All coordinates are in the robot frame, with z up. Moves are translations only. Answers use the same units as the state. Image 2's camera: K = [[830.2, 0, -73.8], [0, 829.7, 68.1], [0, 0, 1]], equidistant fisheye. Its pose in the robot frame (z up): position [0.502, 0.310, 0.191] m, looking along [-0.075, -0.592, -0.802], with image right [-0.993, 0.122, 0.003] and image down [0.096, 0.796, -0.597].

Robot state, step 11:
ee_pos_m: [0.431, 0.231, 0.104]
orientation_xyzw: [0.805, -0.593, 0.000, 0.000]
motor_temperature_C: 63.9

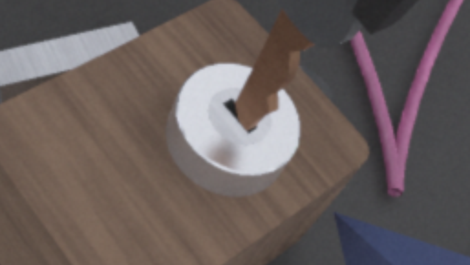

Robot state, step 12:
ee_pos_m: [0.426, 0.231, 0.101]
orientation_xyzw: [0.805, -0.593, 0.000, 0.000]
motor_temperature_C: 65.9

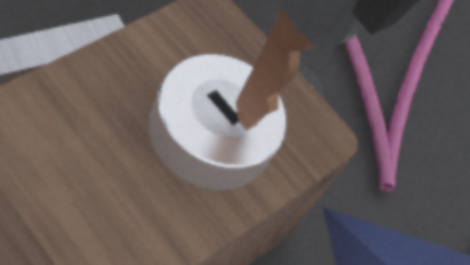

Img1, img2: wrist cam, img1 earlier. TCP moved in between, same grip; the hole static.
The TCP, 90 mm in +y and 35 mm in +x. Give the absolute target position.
[0.461, 0.321, 0.101]
